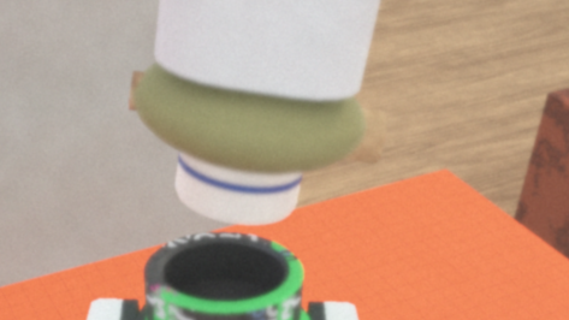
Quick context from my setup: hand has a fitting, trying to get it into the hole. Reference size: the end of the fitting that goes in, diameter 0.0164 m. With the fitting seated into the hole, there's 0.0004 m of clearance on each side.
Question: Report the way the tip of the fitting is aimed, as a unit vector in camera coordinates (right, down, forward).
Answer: [-0.15, 0.83, 0.54]
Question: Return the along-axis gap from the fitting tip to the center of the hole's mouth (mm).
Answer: 10 mm
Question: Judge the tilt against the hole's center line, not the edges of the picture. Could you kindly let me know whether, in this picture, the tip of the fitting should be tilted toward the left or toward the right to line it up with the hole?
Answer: The tip should be tilted toward the right.
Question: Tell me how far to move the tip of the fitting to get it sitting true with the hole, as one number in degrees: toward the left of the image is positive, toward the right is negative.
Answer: -8°
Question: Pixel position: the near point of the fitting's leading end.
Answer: [235, 223]
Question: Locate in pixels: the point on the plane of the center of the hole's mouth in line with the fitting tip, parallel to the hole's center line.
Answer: [234, 261]
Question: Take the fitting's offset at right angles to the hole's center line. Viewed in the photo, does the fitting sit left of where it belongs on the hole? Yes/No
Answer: No
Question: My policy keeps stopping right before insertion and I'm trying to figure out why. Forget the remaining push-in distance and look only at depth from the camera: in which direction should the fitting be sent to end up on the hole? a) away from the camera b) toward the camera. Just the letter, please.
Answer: b
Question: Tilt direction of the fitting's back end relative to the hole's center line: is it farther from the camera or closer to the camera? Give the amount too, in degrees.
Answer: 0 degrees
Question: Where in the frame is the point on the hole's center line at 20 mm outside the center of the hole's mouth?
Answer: [225, 130]
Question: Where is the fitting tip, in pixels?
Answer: [235, 198]
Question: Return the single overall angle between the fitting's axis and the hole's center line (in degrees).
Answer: 8 degrees
